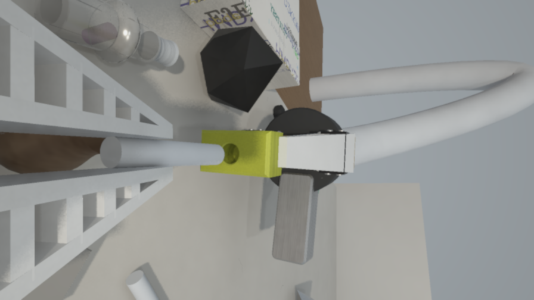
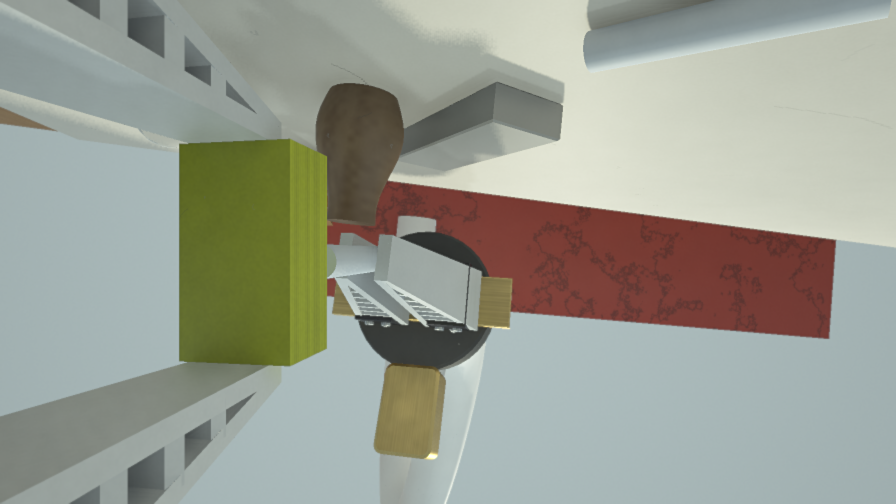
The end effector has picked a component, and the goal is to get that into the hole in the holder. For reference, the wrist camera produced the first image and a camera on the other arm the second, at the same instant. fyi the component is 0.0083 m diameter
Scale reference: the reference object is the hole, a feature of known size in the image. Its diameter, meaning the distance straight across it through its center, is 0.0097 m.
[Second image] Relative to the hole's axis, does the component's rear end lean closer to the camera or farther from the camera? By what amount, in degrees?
farther, 1 degree
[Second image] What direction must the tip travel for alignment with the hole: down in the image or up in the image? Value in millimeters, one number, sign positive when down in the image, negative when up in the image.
-3.5
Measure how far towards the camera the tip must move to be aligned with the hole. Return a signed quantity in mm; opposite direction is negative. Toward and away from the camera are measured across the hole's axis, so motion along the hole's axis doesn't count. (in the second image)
-0.1
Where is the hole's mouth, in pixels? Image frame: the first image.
[229, 153]
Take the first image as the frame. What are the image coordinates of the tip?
[215, 154]
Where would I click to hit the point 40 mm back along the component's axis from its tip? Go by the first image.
[132, 152]
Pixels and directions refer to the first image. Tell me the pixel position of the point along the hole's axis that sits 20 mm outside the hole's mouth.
[202, 154]
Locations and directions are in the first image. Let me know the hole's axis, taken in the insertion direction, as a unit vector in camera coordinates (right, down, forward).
[0.42, 0.00, 0.91]
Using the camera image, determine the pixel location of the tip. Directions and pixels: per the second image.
[319, 261]
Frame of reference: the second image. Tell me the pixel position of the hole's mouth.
[285, 246]
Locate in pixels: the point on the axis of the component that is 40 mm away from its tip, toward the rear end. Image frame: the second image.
[371, 258]
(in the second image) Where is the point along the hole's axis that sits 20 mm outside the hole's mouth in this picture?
[327, 247]
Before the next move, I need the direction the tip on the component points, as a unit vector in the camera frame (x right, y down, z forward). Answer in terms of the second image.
[-0.15, 0.00, -0.99]
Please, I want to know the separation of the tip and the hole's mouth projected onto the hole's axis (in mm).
15.7 mm
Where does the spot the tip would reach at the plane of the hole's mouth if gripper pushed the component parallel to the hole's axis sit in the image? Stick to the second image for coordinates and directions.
[285, 263]
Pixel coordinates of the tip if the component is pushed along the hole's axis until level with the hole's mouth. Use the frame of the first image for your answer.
[235, 154]
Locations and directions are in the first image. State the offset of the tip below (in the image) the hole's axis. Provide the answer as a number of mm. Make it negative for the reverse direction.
0.3
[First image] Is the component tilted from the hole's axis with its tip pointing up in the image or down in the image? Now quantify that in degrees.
down, 1 degree
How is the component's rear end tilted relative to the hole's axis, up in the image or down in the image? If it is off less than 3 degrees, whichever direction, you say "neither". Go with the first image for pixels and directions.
neither
